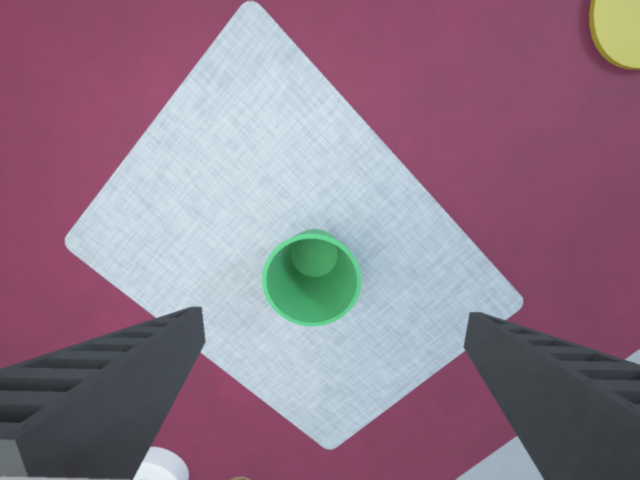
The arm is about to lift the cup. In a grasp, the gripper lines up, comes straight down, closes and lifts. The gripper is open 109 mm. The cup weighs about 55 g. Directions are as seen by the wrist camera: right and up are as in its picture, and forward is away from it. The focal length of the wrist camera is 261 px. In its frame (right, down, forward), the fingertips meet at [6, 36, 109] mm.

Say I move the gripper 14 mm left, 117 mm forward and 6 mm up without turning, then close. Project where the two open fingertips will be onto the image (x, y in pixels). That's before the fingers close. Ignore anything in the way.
[247, 273] and [373, 276]

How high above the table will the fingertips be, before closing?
52 mm

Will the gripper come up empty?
No
